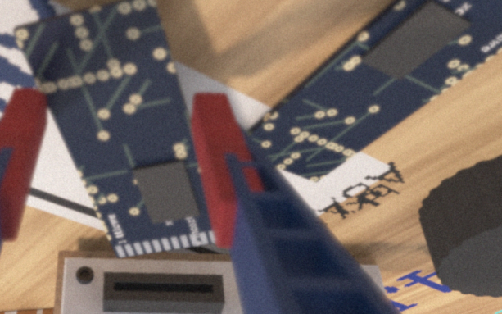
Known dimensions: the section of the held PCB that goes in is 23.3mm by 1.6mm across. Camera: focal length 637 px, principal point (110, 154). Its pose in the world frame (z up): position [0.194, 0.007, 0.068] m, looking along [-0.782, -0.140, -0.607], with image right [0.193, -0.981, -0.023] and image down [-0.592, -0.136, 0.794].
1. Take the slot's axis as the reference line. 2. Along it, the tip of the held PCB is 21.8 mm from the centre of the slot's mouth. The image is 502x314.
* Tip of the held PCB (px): (170, 247)
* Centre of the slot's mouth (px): (163, 287)
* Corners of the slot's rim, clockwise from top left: (114, 281), (212, 284), (213, 292), (113, 290)
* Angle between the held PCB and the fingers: 77 deg
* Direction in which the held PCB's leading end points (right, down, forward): [0.30, 0.73, 0.62]
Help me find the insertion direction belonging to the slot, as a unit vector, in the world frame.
[-0.98, -0.19, 0.00]
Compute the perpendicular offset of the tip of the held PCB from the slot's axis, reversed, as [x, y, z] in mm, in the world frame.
[0.0, -0.2, -1.4]
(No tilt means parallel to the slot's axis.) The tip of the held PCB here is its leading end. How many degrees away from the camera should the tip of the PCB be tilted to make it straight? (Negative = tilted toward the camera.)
9°
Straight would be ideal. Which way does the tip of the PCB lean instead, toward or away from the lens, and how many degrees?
Toward the lens, 9°
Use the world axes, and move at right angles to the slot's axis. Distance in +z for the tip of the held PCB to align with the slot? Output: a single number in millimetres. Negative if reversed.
-1
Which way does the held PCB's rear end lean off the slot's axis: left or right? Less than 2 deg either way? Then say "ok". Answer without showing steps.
Left
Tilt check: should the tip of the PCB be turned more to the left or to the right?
left
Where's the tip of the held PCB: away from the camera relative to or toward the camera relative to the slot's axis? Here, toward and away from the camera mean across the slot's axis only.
Toward
